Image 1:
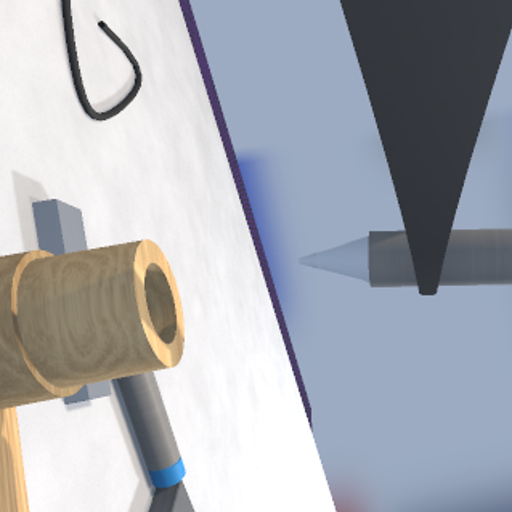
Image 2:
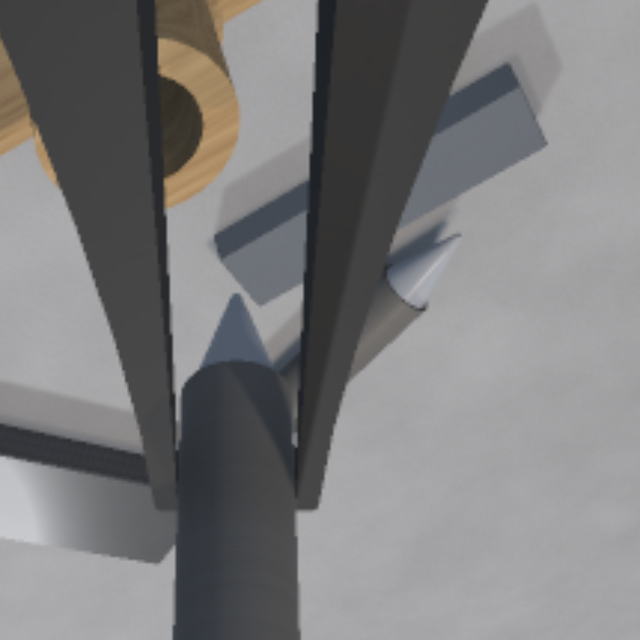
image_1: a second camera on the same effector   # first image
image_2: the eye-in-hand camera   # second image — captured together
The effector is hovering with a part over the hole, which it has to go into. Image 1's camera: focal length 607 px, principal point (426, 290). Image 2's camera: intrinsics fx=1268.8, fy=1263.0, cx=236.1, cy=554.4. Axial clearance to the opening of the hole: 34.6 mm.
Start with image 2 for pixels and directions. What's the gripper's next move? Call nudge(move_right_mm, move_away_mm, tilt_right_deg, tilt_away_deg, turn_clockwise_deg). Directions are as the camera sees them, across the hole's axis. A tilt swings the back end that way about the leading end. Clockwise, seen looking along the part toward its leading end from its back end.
nudge(-8.2, -6.1, 11, 1, 0)
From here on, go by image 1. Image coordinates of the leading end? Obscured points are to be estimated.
(299, 260)
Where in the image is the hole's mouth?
(161, 303)
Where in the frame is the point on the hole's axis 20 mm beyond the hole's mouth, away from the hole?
(241, 288)
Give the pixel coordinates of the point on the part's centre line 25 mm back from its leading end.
(391, 258)
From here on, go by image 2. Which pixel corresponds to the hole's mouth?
(138, 131)
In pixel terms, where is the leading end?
(236, 297)
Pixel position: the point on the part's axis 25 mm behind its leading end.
(236, 430)
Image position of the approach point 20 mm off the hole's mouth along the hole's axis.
(157, 214)
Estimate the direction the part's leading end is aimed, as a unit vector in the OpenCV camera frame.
[0.00, -0.83, 0.56]
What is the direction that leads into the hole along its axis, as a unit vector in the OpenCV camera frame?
[-0.19, -0.80, 0.56]
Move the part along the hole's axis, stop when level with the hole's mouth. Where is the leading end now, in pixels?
(196, 149)
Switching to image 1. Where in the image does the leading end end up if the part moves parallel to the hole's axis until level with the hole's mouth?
(169, 284)
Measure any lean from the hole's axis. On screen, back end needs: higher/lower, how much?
Higher, 9.3°
